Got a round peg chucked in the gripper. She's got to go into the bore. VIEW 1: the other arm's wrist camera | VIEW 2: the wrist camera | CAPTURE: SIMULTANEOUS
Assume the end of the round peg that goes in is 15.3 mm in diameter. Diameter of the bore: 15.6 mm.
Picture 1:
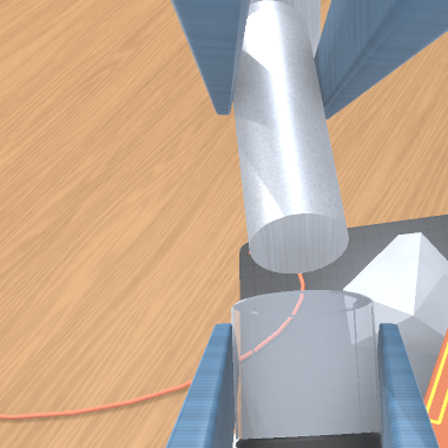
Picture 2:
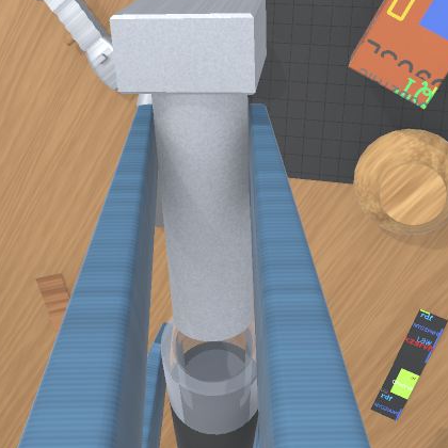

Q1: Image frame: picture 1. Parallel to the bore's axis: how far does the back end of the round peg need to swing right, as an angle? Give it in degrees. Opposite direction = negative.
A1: 5
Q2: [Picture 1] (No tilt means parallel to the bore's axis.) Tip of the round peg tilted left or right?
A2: Right
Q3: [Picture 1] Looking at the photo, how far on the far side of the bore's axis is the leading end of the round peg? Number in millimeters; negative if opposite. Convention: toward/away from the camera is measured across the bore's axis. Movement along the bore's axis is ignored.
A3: 1
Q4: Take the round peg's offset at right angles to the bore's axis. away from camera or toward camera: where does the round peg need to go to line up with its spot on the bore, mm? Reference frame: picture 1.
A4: toward camera, 1 mm
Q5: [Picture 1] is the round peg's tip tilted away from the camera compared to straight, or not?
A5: no
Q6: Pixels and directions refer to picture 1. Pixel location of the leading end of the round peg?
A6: (299, 245)
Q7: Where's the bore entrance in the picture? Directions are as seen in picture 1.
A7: (302, 304)
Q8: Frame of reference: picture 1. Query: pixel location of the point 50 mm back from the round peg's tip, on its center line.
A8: (266, 27)
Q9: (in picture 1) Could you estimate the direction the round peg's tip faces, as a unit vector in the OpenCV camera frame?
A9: [0.14, 0.88, -0.44]
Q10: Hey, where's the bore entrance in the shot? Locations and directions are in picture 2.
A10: (214, 341)
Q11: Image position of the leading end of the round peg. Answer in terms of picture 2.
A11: (213, 312)
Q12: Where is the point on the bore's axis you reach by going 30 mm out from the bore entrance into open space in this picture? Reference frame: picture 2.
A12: (210, 252)
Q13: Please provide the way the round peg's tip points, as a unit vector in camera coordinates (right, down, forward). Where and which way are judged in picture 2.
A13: [0.04, 0.91, 0.40]
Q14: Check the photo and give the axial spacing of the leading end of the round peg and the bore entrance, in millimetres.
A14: 9 mm
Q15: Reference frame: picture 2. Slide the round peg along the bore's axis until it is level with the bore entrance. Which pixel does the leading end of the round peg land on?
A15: (214, 337)
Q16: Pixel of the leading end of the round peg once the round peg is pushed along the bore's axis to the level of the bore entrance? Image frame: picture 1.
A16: (302, 306)
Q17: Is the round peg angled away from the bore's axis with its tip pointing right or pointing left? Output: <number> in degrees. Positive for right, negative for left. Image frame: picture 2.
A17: 1
